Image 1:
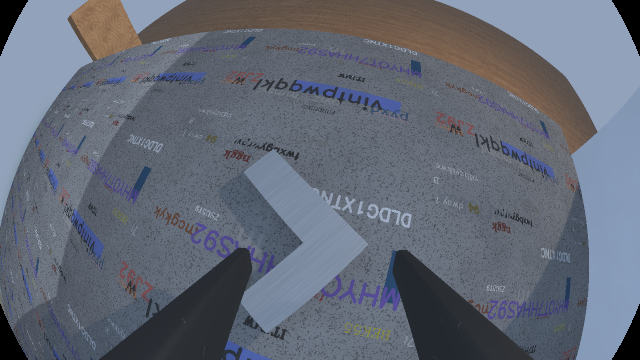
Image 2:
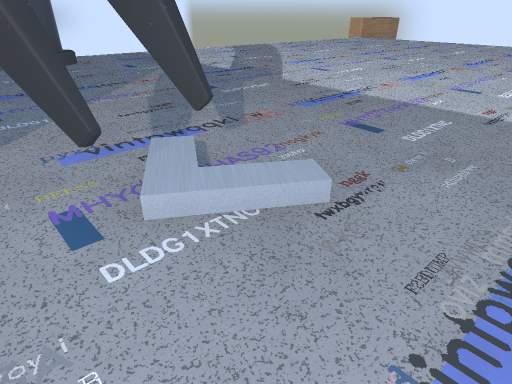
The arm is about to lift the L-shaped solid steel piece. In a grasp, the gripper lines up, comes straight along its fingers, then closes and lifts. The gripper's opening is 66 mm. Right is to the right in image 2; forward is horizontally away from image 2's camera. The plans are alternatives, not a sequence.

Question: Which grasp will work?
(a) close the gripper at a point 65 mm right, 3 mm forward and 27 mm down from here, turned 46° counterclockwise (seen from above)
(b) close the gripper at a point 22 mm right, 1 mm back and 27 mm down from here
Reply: (a)

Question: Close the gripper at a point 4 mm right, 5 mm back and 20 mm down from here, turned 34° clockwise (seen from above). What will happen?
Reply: The fingers miss it, and close on air.

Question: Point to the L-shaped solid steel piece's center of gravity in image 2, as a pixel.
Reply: [211, 176]

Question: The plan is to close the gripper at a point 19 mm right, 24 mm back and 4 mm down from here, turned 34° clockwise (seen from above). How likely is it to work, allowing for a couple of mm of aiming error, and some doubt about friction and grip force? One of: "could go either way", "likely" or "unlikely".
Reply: unlikely

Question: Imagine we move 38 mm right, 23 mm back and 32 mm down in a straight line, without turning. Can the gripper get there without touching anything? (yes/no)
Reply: no

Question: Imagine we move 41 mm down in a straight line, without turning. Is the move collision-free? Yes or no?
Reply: No

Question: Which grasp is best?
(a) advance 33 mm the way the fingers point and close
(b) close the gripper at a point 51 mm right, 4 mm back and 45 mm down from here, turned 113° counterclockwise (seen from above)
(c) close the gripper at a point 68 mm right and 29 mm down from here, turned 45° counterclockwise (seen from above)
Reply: (c)

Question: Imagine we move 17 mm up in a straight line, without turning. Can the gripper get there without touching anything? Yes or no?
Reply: Yes
